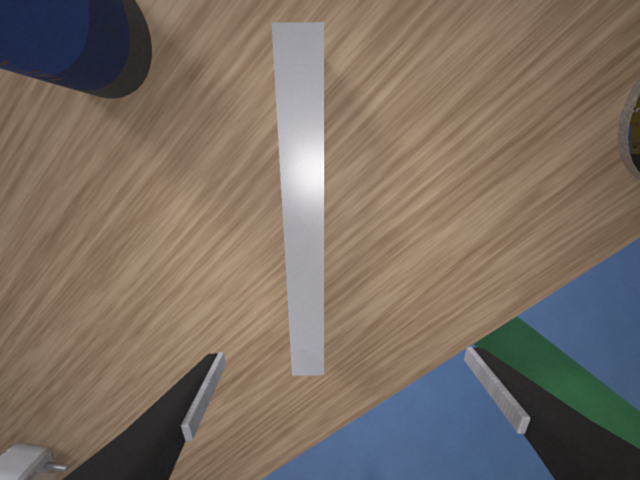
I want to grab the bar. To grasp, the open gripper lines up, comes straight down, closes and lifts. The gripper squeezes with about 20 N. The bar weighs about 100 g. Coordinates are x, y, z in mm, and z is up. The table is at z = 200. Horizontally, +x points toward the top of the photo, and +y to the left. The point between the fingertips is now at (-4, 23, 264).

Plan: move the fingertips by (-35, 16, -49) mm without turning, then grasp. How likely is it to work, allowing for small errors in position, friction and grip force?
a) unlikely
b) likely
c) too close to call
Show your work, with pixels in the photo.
Open fingertips: (236, 341) and (388, 338)
Their height above the table: 15 mm
Way in: clear.
The fingers overlap it by 17 mm from their tips.
Width at the pads: 19 mm
Once gripped, the pads press on it head-on.
Weight: about 100 g
Center of mass: (305, 232), 77 mm horizontally from the middle of where it's gripped
The pads can hold that.
Answer: b

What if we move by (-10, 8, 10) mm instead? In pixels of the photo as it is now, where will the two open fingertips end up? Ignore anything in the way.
(198, 398) and (454, 392)

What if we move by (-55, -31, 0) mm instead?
(300, 443) and (503, 438)
